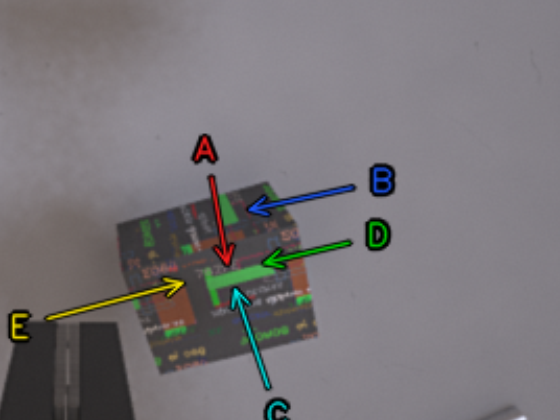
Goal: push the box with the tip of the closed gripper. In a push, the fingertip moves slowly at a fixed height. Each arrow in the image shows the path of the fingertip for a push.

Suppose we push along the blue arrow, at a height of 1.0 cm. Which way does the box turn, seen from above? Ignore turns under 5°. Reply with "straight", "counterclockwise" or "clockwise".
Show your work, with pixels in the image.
The push goes from [352, 187] to [250, 209].
In the image, it goes mostly left.
The center of mass is at [213, 278]. Projected to the push's height, it's at [210, 268].
The push's line passes above the center of mass.
Pushing left, above the center of mass, turns it counterclockwise.
Answer: counterclockwise
